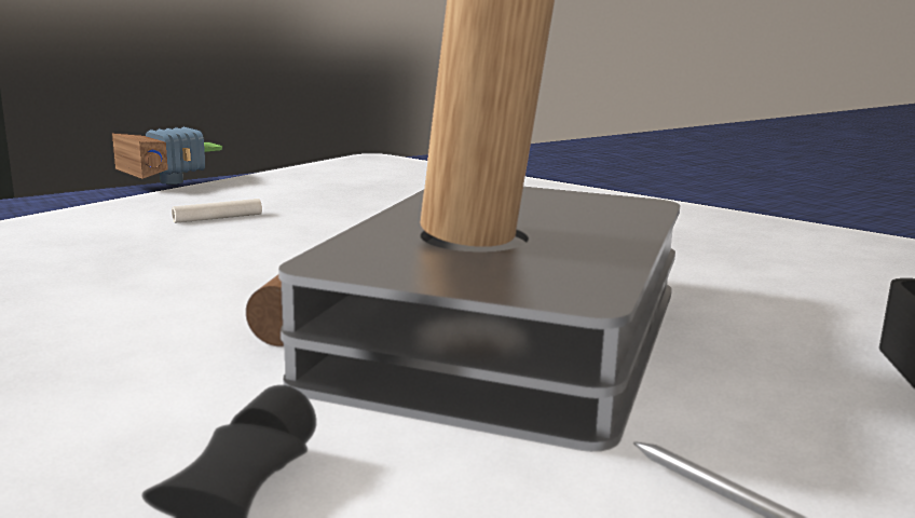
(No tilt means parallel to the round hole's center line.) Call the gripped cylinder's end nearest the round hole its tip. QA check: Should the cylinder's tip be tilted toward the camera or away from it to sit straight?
The tip should be tilted 6° toward the camera.
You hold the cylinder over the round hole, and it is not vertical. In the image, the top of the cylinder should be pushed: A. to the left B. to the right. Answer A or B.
A
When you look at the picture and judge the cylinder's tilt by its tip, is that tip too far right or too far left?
The tip is too far left.
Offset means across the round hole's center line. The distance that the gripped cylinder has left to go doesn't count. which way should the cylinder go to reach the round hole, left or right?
right
